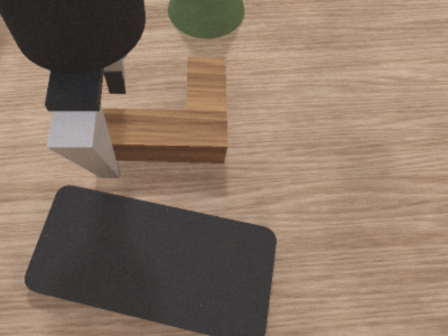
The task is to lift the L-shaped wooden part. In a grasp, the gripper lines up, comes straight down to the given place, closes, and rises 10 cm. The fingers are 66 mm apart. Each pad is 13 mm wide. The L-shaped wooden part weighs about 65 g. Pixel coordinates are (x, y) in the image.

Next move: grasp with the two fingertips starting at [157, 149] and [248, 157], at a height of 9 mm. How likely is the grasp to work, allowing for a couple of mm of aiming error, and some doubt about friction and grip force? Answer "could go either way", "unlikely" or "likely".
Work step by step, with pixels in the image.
Way in: a finger hits the L-shaped wooden part at [154, 145].
Answer: unlikely
